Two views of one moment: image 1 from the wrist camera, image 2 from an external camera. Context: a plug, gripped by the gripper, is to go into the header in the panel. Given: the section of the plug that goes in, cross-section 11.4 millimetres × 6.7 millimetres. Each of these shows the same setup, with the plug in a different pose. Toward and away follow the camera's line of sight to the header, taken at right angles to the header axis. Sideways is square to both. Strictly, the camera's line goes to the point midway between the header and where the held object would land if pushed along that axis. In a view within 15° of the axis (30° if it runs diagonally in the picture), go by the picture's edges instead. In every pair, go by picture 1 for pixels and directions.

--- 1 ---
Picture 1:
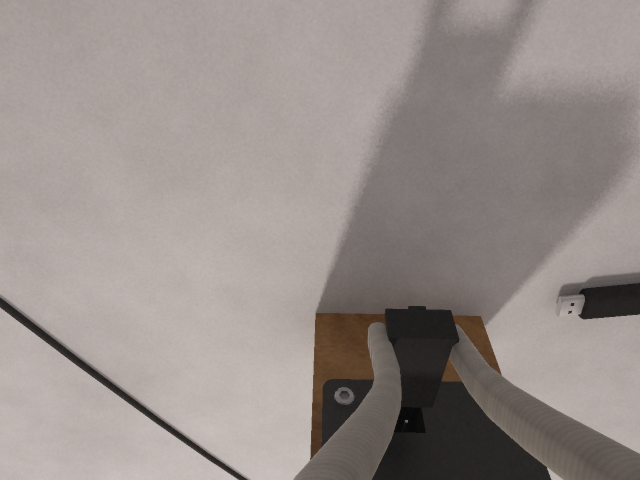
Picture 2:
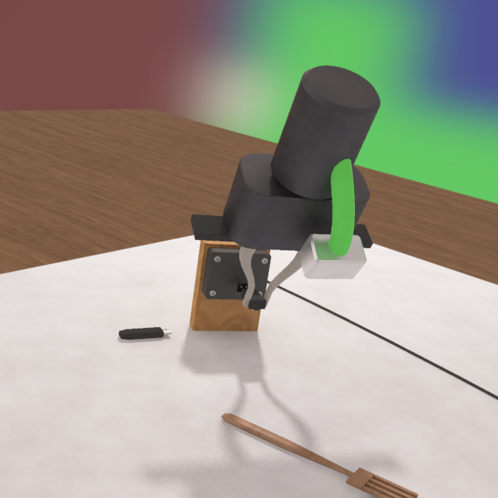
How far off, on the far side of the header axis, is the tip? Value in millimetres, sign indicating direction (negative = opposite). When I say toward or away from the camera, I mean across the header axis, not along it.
0
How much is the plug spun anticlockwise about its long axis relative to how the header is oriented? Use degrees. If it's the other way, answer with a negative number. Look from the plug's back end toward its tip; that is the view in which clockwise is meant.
0.0
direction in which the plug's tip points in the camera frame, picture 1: [0.00, 0.78, 0.63]

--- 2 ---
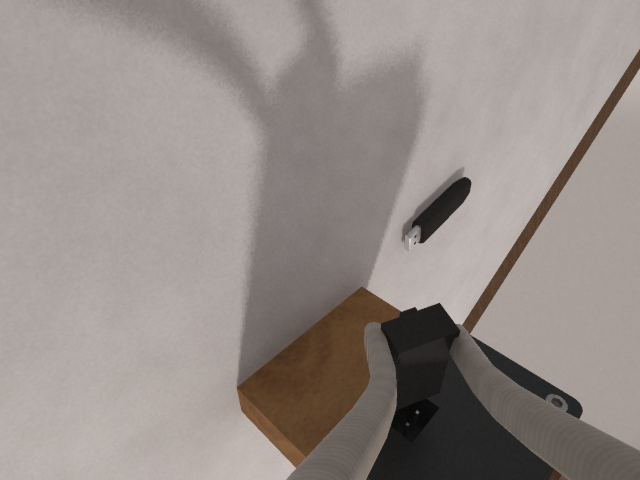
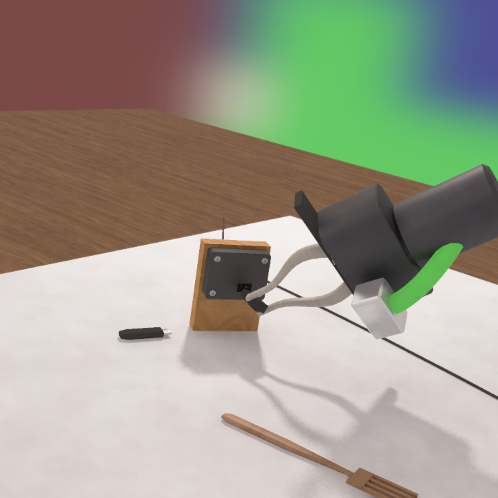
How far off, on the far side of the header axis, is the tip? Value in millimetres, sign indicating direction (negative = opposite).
1
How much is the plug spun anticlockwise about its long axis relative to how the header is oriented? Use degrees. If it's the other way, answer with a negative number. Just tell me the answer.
-26.3
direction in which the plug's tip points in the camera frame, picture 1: [0.07, 0.73, 0.69]

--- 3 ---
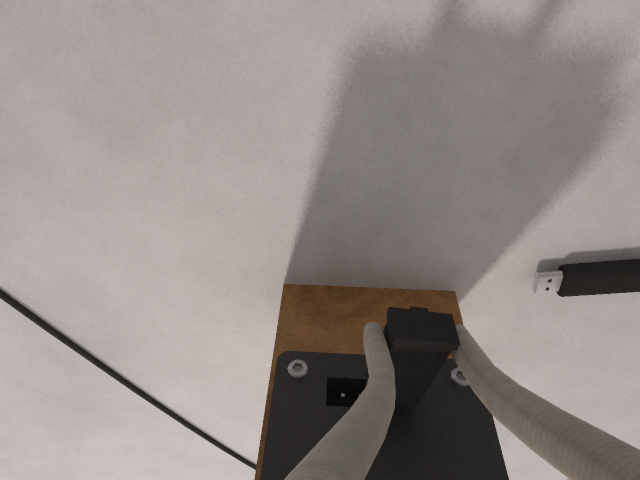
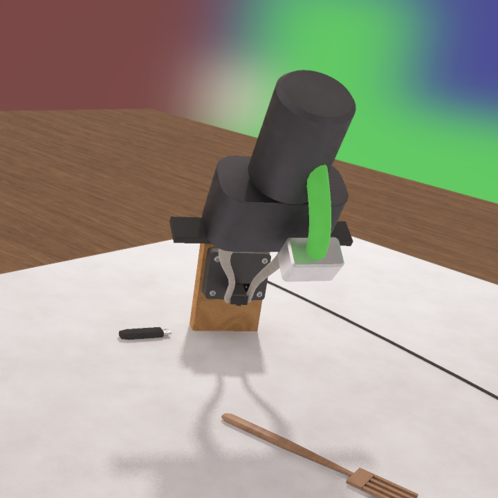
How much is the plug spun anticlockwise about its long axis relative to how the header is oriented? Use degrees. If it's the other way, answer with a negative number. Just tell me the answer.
1.6
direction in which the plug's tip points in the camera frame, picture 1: [-0.15, 0.75, 0.65]

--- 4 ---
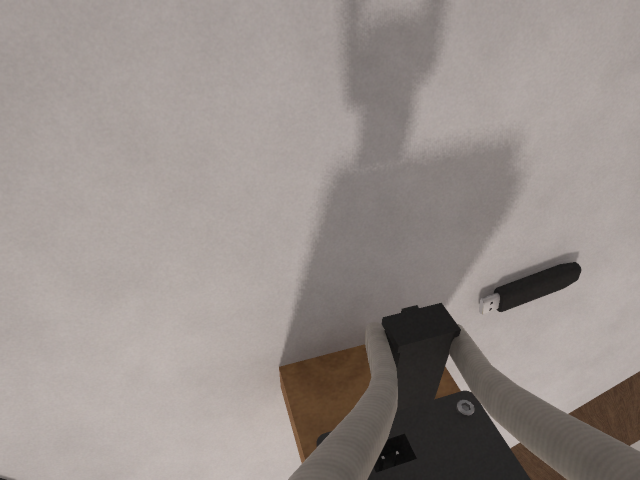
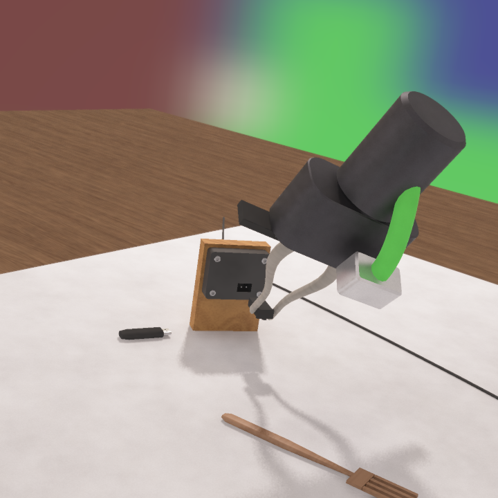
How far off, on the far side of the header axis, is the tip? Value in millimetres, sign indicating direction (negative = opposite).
0
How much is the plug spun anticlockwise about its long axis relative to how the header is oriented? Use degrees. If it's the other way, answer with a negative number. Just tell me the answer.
0.0
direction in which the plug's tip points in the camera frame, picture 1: [0.00, 0.78, 0.63]

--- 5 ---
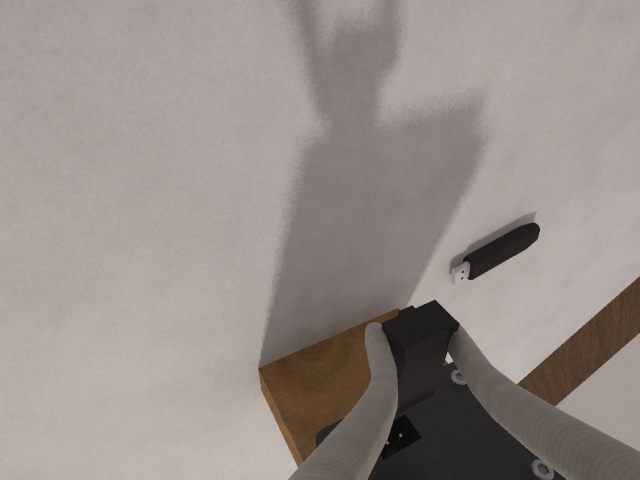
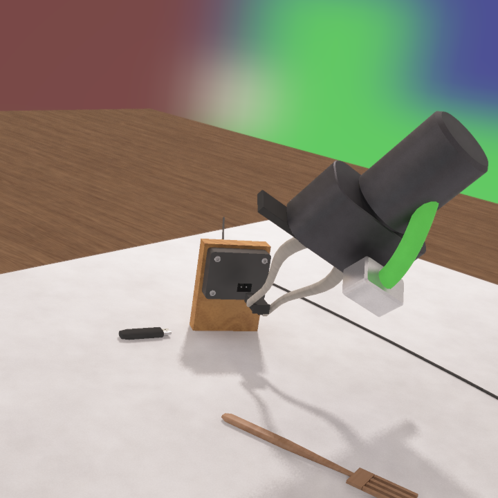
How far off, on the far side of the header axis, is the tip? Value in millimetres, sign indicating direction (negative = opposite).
0
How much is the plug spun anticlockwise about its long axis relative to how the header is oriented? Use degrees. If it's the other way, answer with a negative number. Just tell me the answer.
0.0
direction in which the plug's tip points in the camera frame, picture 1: [0.00, 0.78, 0.63]

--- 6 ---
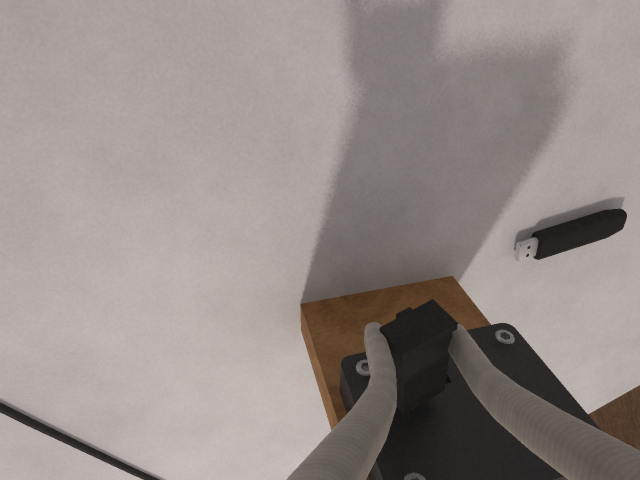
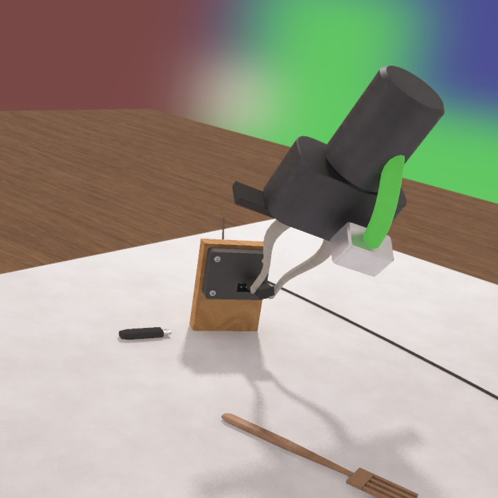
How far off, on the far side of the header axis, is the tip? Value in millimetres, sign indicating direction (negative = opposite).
-8
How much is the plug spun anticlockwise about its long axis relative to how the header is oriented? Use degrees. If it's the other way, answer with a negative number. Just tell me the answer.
13.2
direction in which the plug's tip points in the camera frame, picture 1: [0.12, 0.75, 0.65]
